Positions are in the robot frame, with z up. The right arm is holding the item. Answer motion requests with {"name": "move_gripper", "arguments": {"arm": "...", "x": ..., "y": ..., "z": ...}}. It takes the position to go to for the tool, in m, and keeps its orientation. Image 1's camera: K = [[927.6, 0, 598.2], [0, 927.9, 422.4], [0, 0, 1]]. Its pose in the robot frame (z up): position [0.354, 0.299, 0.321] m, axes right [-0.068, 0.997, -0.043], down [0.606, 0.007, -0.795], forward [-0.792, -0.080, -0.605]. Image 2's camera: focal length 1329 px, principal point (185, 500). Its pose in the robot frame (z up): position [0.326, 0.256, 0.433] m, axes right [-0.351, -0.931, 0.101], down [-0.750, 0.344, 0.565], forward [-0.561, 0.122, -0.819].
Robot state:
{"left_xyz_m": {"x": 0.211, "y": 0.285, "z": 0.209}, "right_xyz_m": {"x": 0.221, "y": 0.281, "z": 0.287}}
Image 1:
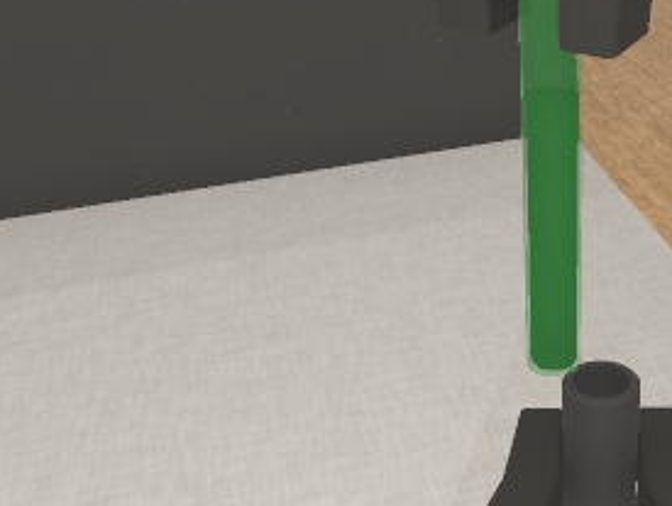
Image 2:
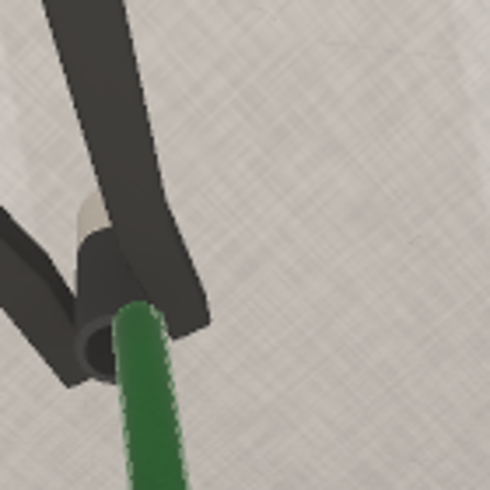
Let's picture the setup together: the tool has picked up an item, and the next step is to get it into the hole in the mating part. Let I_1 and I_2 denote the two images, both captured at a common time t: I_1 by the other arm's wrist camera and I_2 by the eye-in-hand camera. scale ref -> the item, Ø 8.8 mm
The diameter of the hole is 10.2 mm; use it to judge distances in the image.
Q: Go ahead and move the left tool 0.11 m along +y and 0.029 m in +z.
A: {"name": "move_gripper", "arguments": {"arm": "left", "x": 0.211, "y": 0.395, "z": 0.238}}
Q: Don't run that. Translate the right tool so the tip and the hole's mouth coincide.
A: {"name": "move_gripper", "arguments": {"arm": "right", "x": 0.213, "y": 0.288, "z": 0.279}}
